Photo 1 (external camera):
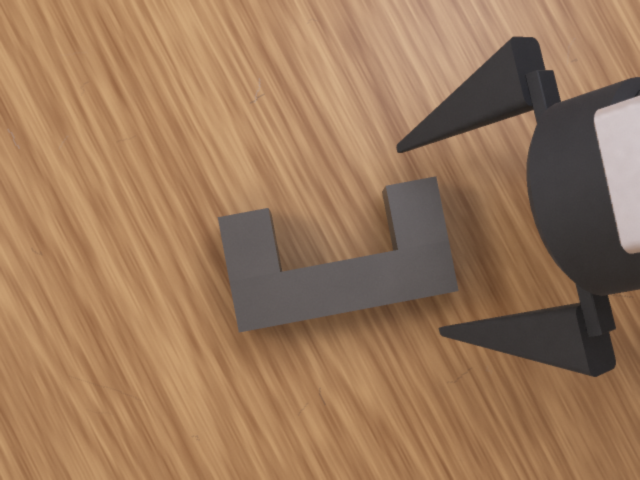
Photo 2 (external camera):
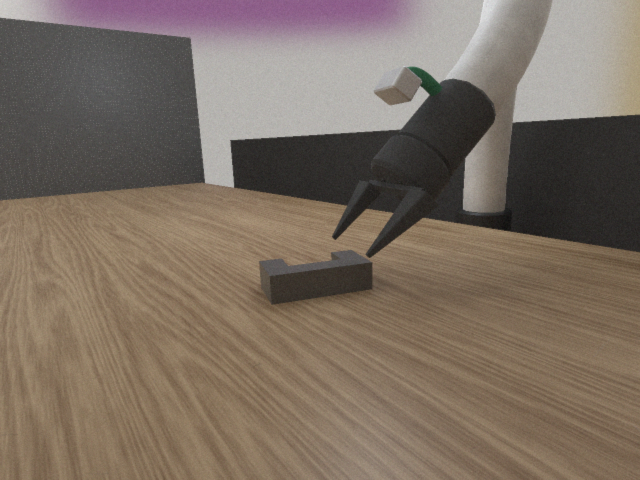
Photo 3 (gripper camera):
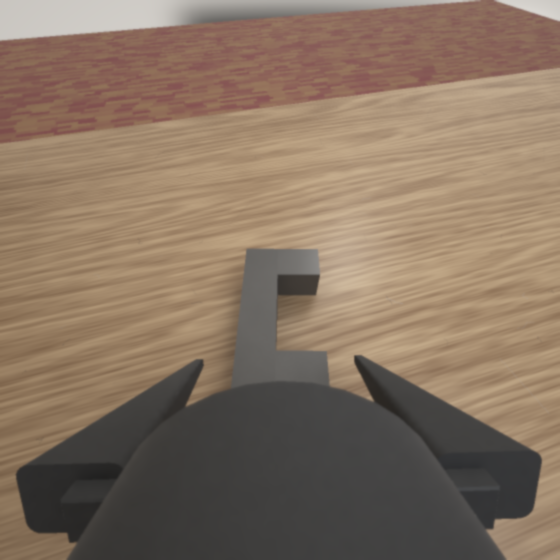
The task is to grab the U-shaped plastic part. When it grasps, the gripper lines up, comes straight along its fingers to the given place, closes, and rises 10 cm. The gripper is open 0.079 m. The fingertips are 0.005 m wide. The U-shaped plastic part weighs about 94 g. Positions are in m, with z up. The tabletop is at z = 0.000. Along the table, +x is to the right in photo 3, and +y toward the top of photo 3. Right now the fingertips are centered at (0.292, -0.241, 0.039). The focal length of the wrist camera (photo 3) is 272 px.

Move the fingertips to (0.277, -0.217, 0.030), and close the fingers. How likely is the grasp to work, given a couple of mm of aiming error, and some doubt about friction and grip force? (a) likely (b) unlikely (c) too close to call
c

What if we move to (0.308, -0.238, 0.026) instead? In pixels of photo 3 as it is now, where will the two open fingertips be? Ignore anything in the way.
(238, 364) and (377, 361)

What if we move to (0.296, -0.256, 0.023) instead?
(213, 400) and (358, 396)

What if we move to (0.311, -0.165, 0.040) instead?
(248, 251) and (364, 249)

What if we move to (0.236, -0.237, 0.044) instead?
(95, 353) and (248, 349)
